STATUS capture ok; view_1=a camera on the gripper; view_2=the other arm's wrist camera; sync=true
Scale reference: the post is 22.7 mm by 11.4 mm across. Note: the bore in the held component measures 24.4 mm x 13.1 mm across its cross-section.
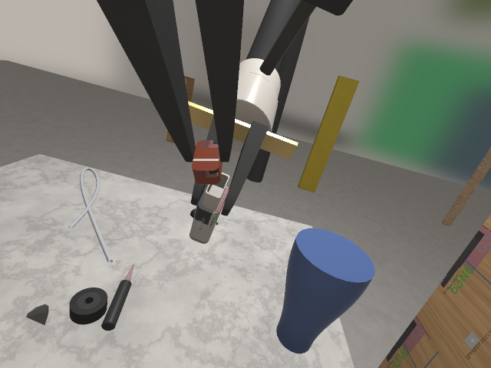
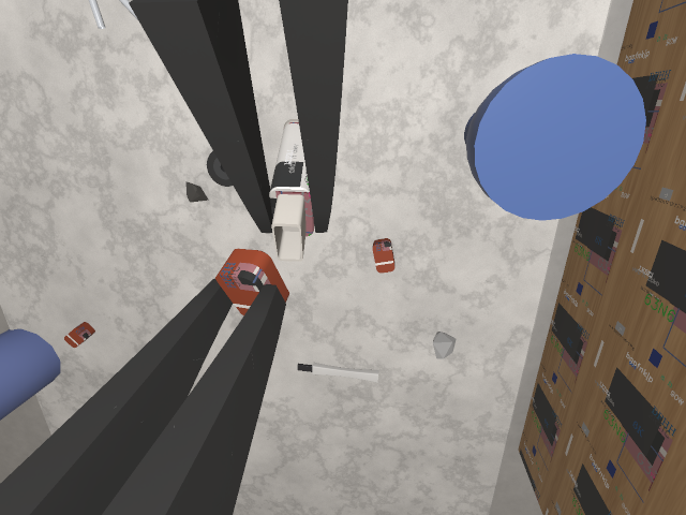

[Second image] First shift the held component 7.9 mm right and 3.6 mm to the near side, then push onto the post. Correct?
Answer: Not yet. Tilt the held component's tail end 16° right and 5° to the near side, pivoting on its leading end. Roll it 15° clockwise, as seen from its tail end. Then make that move, and slide it straight on.
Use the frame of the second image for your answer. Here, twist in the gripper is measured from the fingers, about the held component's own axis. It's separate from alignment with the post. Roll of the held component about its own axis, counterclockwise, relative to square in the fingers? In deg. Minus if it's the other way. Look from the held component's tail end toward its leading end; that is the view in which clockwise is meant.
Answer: 0
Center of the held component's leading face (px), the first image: (209, 168)
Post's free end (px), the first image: (218, 183)
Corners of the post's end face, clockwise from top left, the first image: (216, 169), (230, 175), (220, 198), (204, 192)
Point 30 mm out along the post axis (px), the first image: (227, 156)
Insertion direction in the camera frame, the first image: [-0.27, 0.57, 0.77]
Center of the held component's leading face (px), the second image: (262, 273)
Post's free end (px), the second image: (288, 243)
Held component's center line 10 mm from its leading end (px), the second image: (251, 294)
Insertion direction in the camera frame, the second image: [0.01, -0.76, 0.65]
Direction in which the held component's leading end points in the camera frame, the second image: [0.30, -0.73, 0.61]
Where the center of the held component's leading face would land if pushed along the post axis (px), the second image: (268, 245)
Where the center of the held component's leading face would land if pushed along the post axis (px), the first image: (206, 181)
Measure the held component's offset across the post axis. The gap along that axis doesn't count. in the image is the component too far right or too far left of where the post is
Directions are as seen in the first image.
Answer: too far left
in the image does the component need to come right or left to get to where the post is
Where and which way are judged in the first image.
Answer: right
